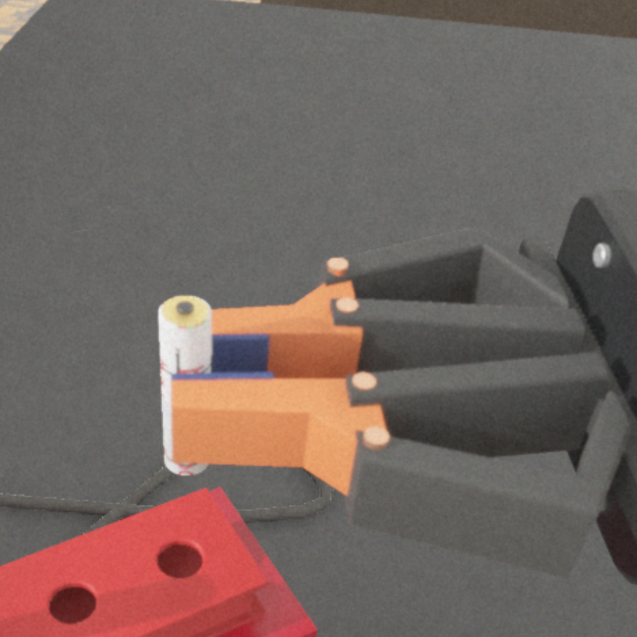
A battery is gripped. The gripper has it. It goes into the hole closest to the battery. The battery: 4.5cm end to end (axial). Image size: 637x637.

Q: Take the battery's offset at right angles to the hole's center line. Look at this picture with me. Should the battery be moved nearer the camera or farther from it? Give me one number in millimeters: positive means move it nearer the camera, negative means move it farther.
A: -2.0 mm
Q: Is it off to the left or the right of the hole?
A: right
